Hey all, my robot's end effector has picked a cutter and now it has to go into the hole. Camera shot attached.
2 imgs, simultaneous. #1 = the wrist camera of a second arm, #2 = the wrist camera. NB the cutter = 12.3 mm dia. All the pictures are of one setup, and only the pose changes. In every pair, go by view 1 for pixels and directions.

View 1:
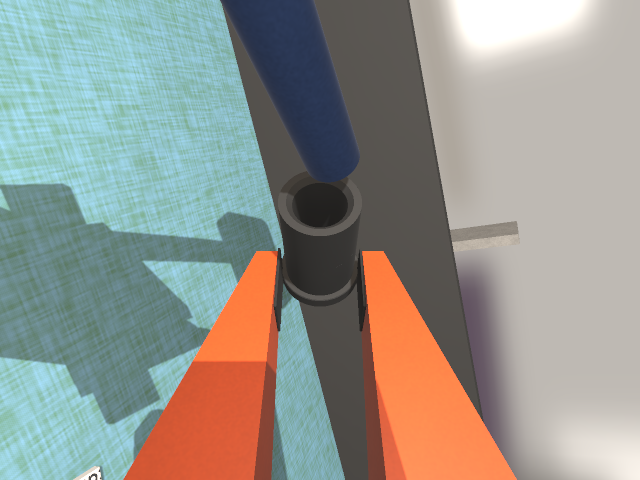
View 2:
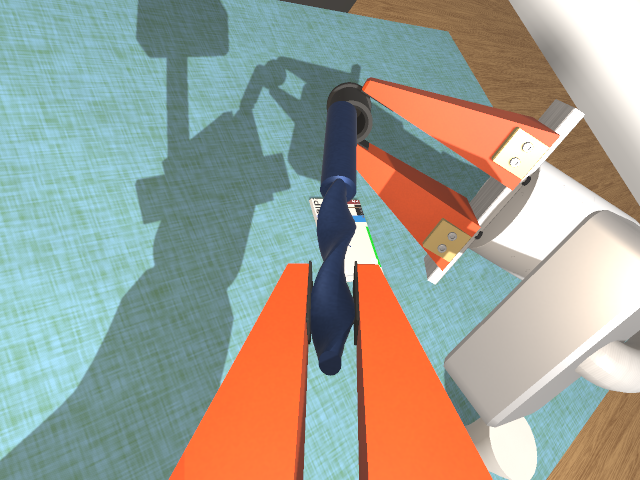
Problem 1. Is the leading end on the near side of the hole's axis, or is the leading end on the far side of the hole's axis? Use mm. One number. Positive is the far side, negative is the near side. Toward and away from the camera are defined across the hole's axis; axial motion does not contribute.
6
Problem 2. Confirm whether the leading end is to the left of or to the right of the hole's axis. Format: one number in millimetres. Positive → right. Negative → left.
3
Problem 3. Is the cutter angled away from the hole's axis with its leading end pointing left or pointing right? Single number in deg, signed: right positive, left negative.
14.9
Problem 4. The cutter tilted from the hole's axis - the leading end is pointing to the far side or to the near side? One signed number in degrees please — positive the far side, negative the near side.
7.1
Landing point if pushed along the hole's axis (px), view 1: (332, 179)
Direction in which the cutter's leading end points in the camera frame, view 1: [0.26, 0.42, 0.87]
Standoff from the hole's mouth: 6 mm

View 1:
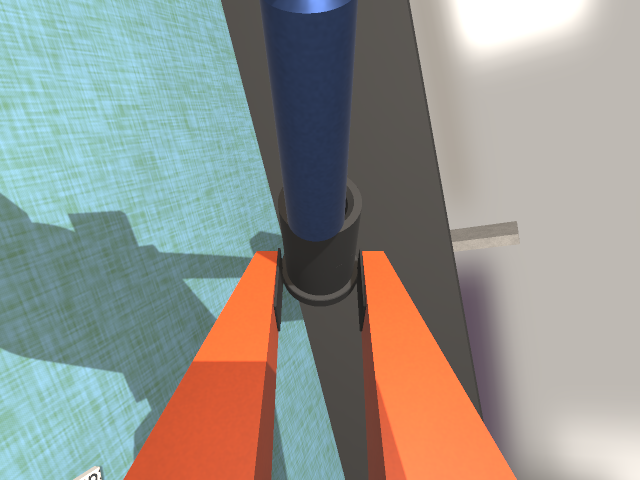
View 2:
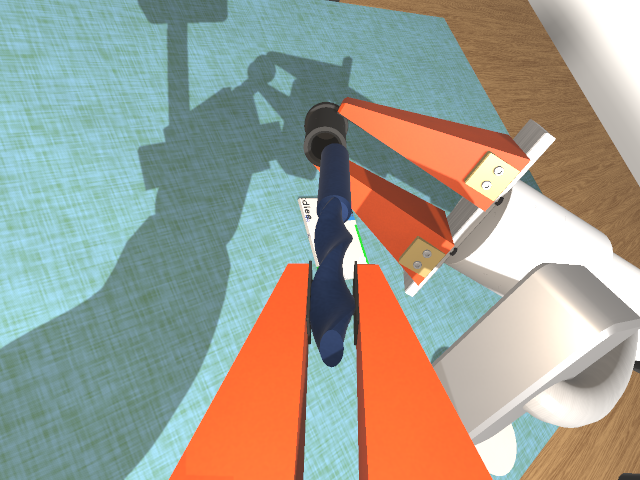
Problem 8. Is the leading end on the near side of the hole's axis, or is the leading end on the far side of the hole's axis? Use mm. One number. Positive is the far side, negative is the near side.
-6
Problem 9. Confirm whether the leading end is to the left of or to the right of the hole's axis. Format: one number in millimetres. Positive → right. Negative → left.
-1
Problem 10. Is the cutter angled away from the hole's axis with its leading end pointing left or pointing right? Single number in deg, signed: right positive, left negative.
0.7
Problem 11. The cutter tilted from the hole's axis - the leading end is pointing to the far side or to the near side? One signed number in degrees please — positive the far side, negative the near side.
0.0
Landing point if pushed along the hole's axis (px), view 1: (316, 221)
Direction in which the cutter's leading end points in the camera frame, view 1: [0.01, 0.54, 0.84]
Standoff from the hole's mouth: 0 mm

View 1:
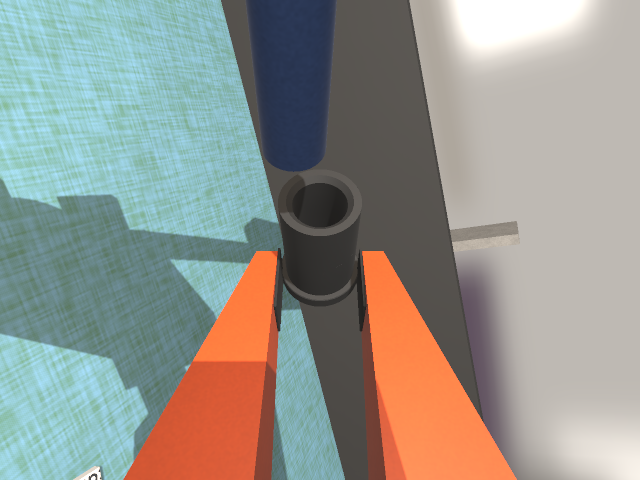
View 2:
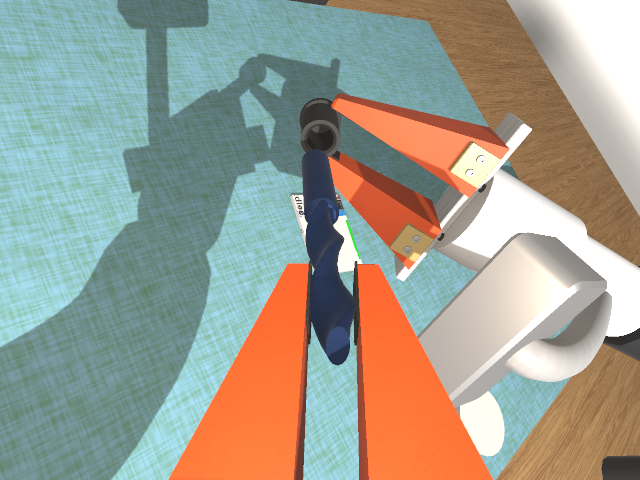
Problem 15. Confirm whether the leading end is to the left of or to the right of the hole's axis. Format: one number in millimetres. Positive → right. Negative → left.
-5
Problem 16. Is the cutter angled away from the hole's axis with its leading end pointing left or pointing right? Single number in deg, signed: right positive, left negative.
-2.1
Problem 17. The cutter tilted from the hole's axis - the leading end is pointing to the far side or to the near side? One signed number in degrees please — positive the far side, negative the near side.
2.4
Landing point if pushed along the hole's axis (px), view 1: (297, 201)
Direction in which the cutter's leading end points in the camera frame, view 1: [-0.04, 0.51, 0.86]
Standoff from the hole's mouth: 16 mm
